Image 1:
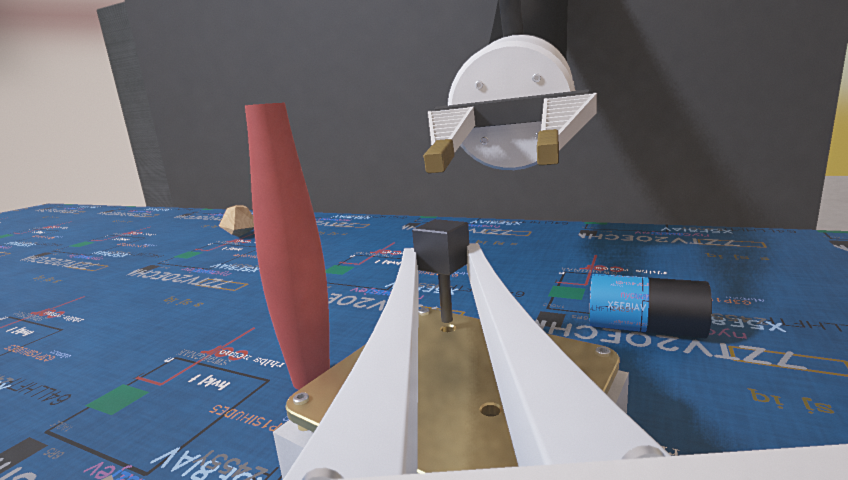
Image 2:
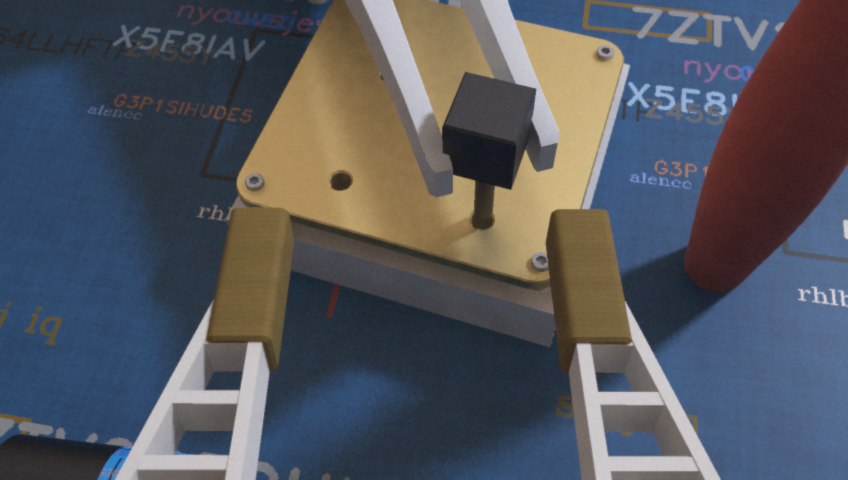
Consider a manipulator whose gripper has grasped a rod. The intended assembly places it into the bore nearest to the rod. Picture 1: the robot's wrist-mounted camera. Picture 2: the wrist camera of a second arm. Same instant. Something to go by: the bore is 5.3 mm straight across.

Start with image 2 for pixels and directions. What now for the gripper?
It's lined up and straight, so guide it straight in.
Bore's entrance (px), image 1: [448, 328]
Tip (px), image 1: [447, 320]
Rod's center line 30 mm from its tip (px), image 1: [441, 247]
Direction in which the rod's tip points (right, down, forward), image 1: [0.08, 0.95, 0.29]
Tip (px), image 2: [483, 211]
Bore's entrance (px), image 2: [481, 219]
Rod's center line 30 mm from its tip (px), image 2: [488, 132]
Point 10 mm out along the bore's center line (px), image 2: [483, 196]
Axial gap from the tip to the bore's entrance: 3.5 mm
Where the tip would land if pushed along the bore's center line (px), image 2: [482, 218]
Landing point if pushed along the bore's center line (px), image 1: [447, 328]
